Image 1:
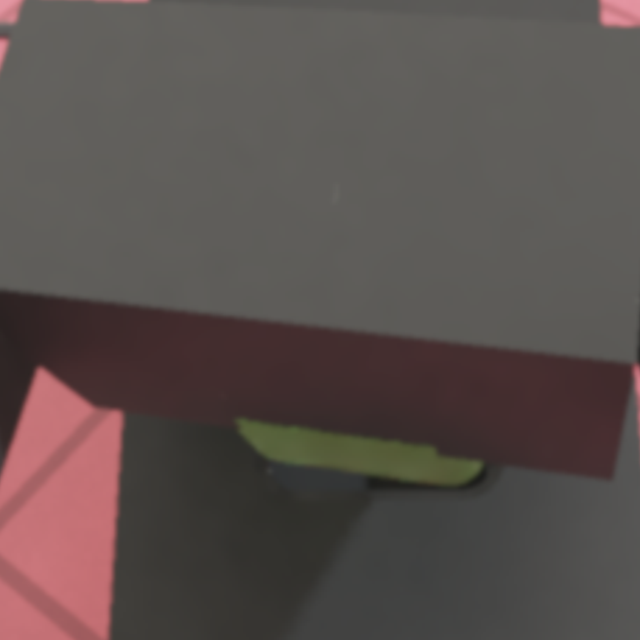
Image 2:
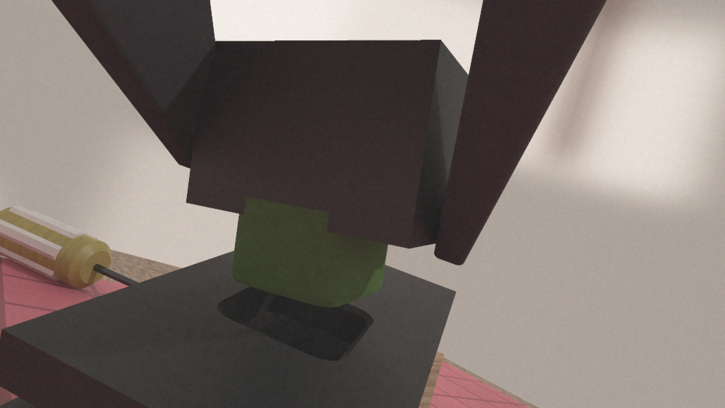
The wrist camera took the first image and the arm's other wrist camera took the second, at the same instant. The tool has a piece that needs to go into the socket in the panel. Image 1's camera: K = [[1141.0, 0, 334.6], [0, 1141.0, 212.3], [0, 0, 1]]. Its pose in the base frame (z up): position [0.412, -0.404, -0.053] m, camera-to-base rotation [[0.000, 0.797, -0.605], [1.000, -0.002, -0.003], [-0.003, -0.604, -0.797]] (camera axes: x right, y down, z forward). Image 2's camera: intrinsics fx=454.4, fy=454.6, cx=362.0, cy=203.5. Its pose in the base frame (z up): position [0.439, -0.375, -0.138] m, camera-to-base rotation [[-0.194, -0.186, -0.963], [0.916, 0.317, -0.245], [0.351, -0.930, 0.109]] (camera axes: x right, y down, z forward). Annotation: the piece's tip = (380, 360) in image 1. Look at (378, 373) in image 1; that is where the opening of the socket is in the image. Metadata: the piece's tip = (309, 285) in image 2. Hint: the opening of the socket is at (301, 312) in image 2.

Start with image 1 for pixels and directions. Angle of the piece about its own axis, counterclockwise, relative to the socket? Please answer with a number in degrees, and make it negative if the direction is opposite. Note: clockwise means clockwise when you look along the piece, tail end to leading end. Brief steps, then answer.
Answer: Across its leading end, its midline runs from (274, 347) to (491, 373)
Matched to the socket, that would run from (272, 365) to (491, 354)
So it's rolled about 10° clockwise
=> -10

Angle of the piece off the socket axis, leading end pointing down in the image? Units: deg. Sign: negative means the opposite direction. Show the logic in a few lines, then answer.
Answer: Leading end at (380, 360)
30 mm back along its center line: (322, 227)
If it were straight, that would be at (395, 260)
The difference has a component of 35.9 px up in the image
At about 13.58 px/mm, that's 35.9 / 13.58 = 2.6 mm
Its tail end leans asin(2.6 / 30) = 5° that way, so its leading end points down in the image
=> +5

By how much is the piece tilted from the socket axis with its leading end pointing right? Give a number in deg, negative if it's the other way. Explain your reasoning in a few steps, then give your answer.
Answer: Leading end at (380, 360)
30 mm back along its center line: (322, 227)
If it were straight, that would be at (395, 260)
The difference has a component of 73.0 px left
At about 14.35 px/mm, that's 73.0 / 14.35 = 5.1 mm
Its tail end leans asin(5.1 / 30) = 10° that way, so its leading end points right
=> +10

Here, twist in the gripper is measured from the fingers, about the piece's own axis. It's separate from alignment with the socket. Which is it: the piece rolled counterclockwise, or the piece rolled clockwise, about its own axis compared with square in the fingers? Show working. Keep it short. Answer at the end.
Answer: Across its leading end, its midline runs from (274, 347) to (491, 373)
Square in the fingers, that would run from (272, 366) to (491, 353)
So it's rolled about 10° clockwise
=> Clockwise

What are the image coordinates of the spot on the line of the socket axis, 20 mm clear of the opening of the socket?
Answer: (386, 320)

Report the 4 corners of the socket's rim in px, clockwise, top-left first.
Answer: (267, 265), (486, 265), (497, 489), (262, 489)

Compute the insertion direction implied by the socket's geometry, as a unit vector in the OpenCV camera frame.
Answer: [0.00, 0.35, 0.94]

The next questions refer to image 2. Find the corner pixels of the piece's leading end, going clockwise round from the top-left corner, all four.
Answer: (226, 279), (294, 267), (382, 289), (330, 309)

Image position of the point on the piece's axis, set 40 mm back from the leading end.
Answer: (340, 66)

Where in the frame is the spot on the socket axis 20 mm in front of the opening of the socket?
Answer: (330, 210)

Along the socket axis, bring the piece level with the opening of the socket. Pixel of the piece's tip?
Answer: (301, 312)

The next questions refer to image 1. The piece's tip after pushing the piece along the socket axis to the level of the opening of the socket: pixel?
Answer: (378, 372)
